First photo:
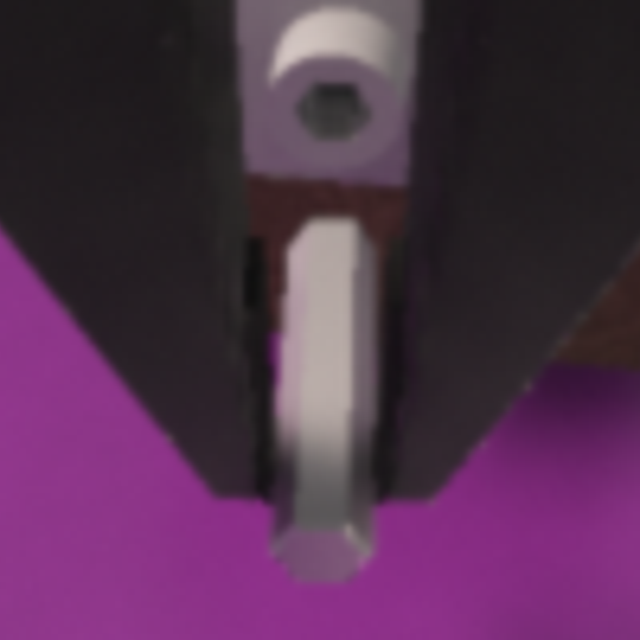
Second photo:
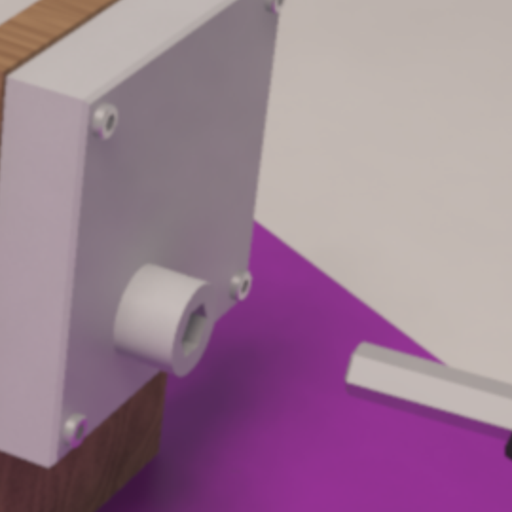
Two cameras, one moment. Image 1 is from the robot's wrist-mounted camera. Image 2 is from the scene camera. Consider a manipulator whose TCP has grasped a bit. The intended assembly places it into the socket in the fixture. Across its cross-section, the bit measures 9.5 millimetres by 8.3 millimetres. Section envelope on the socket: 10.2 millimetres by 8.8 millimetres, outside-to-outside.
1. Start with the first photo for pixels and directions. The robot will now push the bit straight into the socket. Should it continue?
No. Tilt the bit's rear end 5° to the left, pivoting on its tip. Shift the bit 2.7 mm to the left and 1.4 mm further from the camera. Then slide it straight in.
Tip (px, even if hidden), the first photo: (332, 246)
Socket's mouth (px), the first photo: (333, 112)
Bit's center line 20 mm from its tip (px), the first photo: (328, 366)
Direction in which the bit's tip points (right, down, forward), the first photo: [0.03, -0.76, 0.65]
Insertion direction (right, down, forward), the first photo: [0.11, -0.76, 0.65]
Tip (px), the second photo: (353, 367)
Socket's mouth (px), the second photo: (194, 329)
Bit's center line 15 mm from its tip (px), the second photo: (436, 391)
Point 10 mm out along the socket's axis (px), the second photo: (245, 346)
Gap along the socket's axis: 29.0 mm
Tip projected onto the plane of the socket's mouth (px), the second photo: (202, 317)
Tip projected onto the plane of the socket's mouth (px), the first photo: (356, 106)

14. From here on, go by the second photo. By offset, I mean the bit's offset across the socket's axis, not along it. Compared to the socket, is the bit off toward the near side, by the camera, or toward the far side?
Toward the far side, 1.9 mm.
